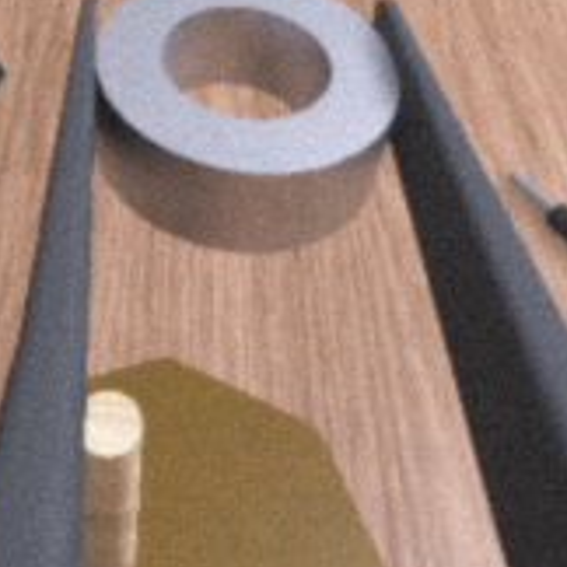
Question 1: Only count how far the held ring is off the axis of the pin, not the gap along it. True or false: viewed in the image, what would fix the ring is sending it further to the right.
False

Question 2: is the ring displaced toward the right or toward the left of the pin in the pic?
toward the right

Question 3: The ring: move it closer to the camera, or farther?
Farther
